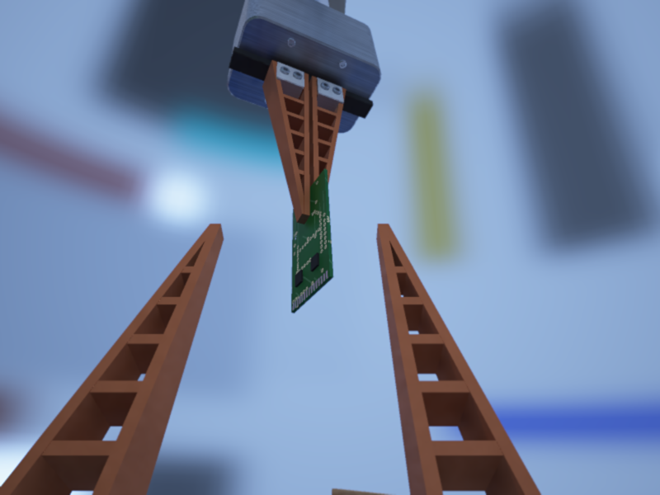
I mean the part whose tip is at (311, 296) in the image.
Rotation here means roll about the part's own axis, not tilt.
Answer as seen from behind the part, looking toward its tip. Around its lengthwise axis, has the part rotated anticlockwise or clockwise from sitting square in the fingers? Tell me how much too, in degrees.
7 degrees anticlockwise

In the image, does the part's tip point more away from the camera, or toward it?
toward
